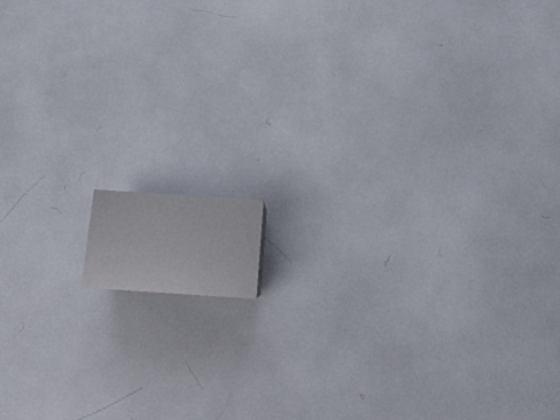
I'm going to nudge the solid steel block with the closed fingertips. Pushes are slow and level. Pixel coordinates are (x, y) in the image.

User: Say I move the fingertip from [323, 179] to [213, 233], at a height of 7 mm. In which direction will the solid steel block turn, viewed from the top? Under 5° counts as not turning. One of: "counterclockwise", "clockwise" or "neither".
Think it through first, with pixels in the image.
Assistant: In the image, it goes mostly left.
The center of mass is at [182, 245]. Projected to the push's height, it's at [187, 246].
The push's line passes through the center of mass.
Pushing left, through the center of mass, slides it with almost no turn.
Answer: neither
